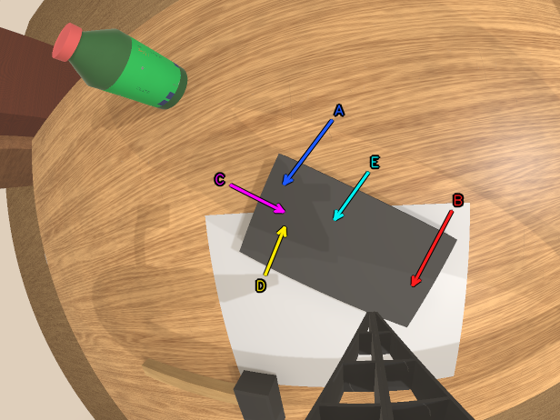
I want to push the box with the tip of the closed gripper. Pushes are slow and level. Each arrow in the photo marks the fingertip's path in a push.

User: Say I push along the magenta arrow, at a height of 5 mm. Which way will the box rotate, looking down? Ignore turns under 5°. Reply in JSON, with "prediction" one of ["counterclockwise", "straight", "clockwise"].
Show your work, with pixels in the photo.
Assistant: The push goes from (231, 185) to (283, 211).
In the photo, it goes mostly right.
The center of mass is at (346, 244).
The push's line passes through the center of mass.
Pushing right, through the center of mass, slides it with almost no turn.
Answer: {"prediction": "straight"}
